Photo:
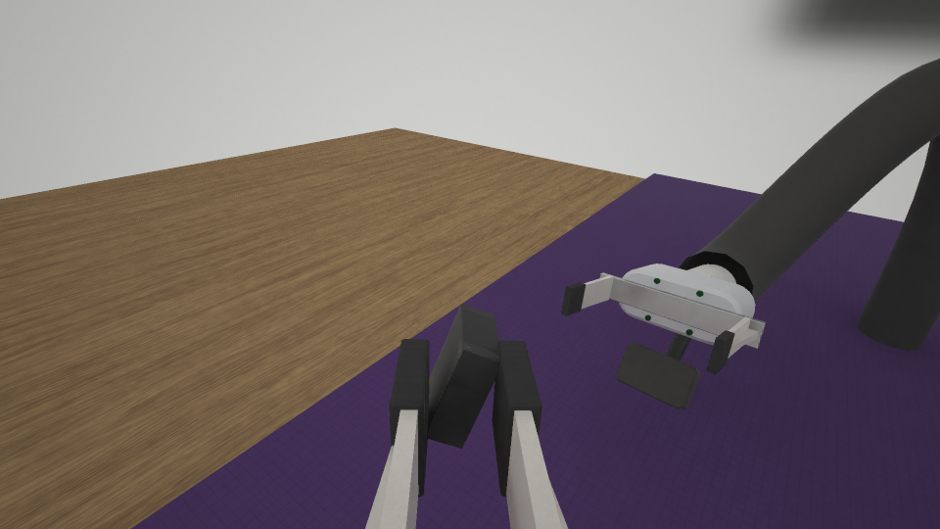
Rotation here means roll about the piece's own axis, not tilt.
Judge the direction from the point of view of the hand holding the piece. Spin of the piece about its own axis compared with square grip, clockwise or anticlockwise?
Clockwise
